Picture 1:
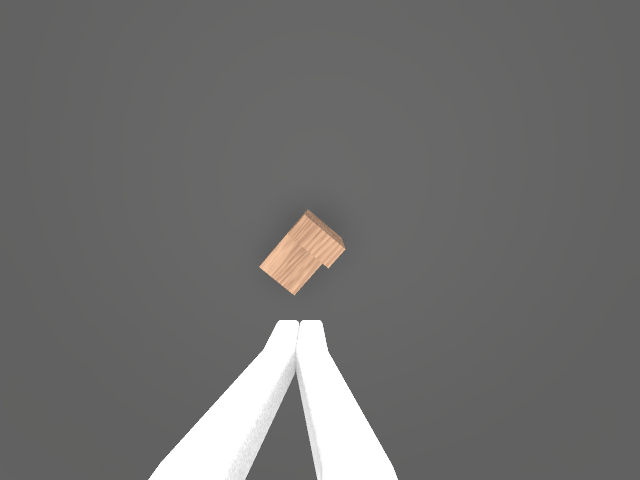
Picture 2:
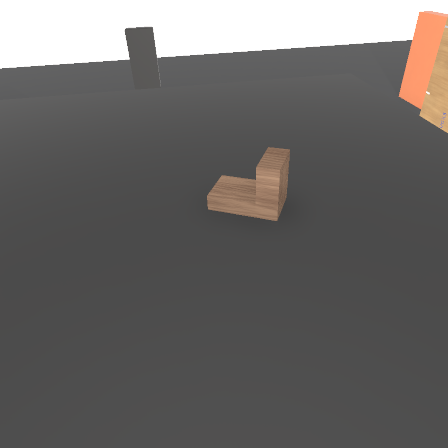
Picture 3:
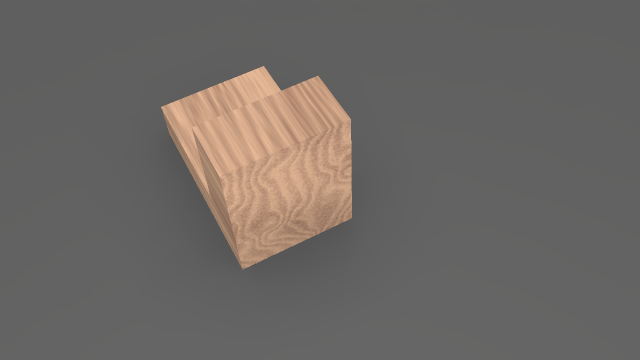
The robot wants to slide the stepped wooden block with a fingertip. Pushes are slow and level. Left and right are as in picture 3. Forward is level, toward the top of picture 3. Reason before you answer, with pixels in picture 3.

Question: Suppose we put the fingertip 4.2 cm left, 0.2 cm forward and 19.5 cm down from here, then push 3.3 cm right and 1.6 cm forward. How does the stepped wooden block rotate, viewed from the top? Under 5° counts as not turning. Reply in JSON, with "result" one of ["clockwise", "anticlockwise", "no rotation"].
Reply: Center of mass: (262, 161)
Path: (151, 195) to (240, 160)
Looking along the push, its line passes 1.7 cm left of the center of mass.
Pushing on the left turns it clockwise.
Answer: {"result": "clockwise"}
